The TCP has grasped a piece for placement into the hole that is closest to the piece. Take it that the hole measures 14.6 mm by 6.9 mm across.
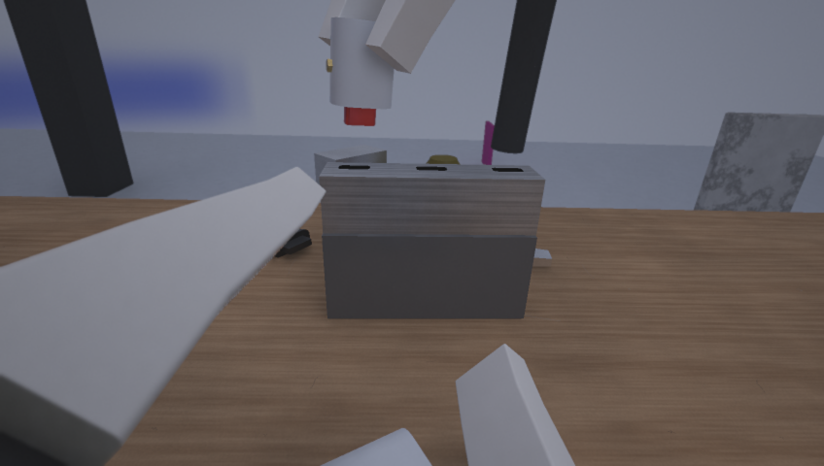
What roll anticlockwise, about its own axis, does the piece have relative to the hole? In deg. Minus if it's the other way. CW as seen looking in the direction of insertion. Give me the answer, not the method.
19
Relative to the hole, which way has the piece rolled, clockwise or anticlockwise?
anticlockwise
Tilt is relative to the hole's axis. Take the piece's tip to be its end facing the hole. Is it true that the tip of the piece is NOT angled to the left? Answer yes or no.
no
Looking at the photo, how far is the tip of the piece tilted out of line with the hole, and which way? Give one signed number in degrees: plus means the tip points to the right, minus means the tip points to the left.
-4°
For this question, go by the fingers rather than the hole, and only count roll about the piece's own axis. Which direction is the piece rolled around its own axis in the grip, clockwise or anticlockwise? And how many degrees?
23 deg clockwise
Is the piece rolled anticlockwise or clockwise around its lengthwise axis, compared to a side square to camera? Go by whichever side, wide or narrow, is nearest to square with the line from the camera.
anticlockwise
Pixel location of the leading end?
[359, 124]
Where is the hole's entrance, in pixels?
[354, 167]
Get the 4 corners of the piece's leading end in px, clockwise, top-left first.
[343, 122], [371, 124], [375, 126], [346, 125]
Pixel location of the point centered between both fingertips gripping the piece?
[363, 54]
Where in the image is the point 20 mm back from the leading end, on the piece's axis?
[361, 78]
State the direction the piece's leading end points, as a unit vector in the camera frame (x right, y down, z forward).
[-0.10, 0.91, 0.40]
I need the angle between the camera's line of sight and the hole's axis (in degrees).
75
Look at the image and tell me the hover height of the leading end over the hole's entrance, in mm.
18.9
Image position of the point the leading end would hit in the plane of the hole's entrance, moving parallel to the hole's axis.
[360, 165]
